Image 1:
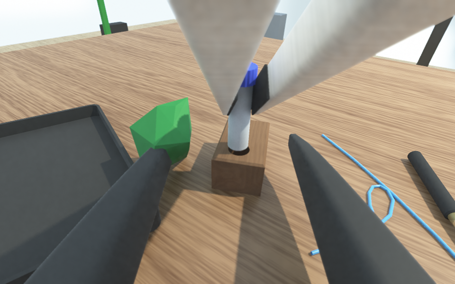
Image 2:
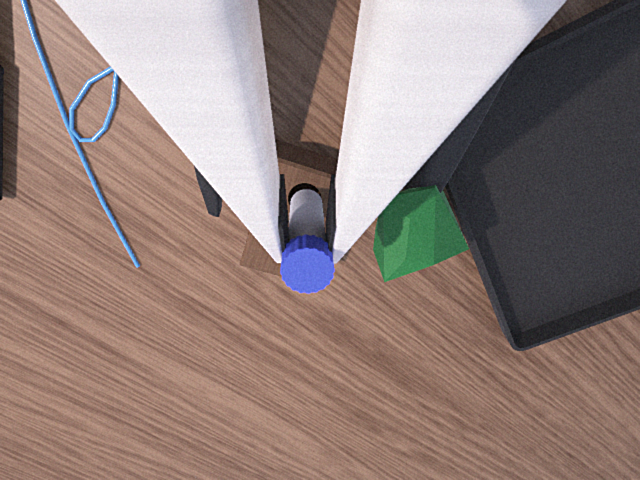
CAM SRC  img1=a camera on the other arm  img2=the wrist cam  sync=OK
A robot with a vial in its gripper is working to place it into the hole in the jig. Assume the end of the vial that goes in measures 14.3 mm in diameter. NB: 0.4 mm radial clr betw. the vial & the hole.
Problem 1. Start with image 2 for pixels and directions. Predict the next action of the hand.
Move the vial 0.8 mm to the left and 1.2 mm nearer to the camera. Then guide it straight in.
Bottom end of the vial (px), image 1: [237, 145]
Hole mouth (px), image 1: [238, 149]
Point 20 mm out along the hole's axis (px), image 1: [240, 124]
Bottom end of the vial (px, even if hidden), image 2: [306, 203]
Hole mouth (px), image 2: [304, 198]
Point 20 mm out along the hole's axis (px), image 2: [304, 217]
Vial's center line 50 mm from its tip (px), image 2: [307, 261]
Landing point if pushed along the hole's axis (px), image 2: [306, 201]
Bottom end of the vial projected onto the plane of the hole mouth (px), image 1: [237, 148]
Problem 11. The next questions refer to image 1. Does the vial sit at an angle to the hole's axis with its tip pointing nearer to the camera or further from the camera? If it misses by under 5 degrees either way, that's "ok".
ok
